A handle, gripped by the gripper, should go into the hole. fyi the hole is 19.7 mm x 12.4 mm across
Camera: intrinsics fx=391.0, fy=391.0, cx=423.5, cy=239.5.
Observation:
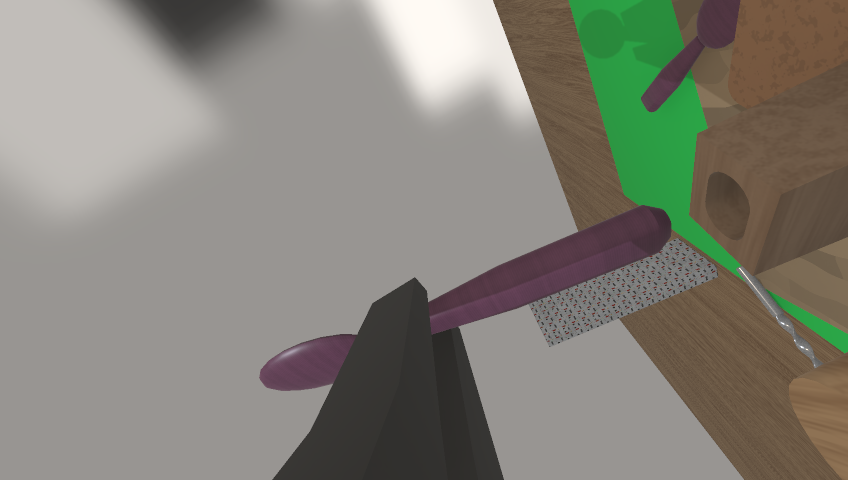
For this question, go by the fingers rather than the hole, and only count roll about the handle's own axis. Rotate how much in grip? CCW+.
+21°
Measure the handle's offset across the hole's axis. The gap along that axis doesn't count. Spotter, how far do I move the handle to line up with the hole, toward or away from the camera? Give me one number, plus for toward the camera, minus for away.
+13.2 mm
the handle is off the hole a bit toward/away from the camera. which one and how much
away, 13.2 mm
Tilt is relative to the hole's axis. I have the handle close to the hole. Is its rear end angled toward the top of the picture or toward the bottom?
Top
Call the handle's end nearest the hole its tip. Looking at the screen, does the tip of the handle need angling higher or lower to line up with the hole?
Higher
